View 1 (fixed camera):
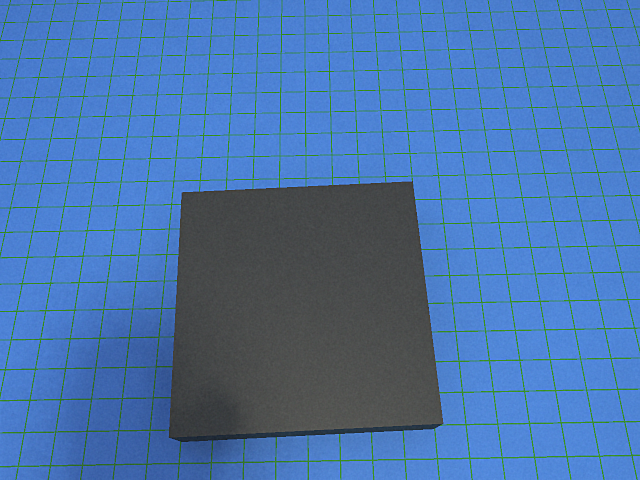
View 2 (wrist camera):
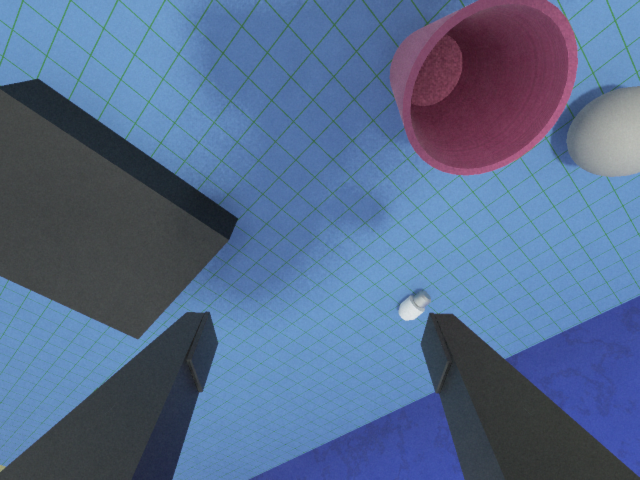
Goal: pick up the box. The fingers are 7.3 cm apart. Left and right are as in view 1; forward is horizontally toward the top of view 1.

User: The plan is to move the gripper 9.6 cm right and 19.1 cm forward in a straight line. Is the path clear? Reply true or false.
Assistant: true
